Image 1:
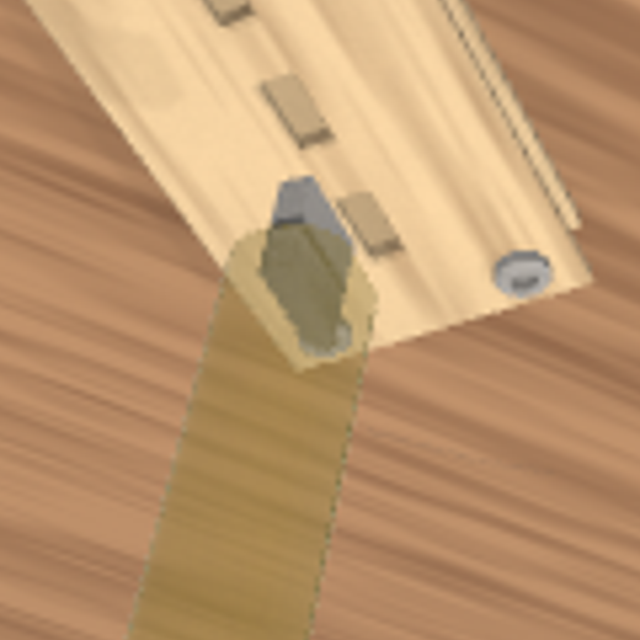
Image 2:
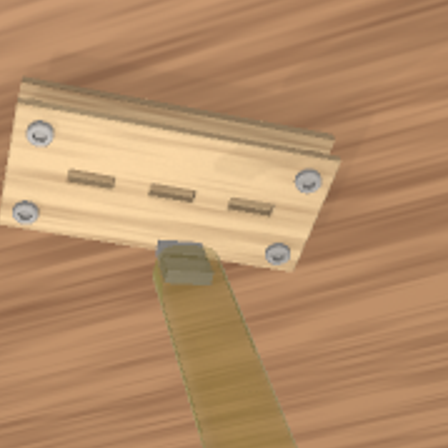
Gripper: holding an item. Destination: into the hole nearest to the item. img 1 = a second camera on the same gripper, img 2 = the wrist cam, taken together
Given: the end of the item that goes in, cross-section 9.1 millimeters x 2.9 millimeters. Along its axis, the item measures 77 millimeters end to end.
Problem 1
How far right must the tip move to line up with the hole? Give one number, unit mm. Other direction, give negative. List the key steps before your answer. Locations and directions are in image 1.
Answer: Tip at [318, 212], hole at [296, 115]
Gap along the axis ≈ 14.2 mm
Pushed straight in, it lands at [308, 100]
Its miss has a component of 13.6 px right
Scale that way ≈ 11.06 px/mm
Offset = 13.6 / 11.06 = 1.2 mm
Final answer: -1.2
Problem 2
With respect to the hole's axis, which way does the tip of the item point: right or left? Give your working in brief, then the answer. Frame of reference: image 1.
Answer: Tip at [318, 212]
30 mm back along its center line: [254, 485]
If it were straight, that would be at [345, 498]
The difference has a component of 88.9 px left
At about 13.32 px/mm, that's 88.9 / 13.32 = 6.7 mm
Its tail end leans asin(6.7 / 30) = 13° that way, so its tip points right
Final answer: Right
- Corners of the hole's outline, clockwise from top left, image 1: [257, 88], [291, 75], [333, 142], [300, 153]
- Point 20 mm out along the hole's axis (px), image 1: [309, 277]
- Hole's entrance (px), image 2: [172, 194]
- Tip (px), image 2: [178, 246]
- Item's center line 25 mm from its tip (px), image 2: [205, 322]
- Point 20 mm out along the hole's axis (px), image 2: [175, 259]
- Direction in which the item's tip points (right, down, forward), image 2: [-0.17, -0.46, 0.87]
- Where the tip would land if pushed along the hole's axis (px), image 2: [176, 201]
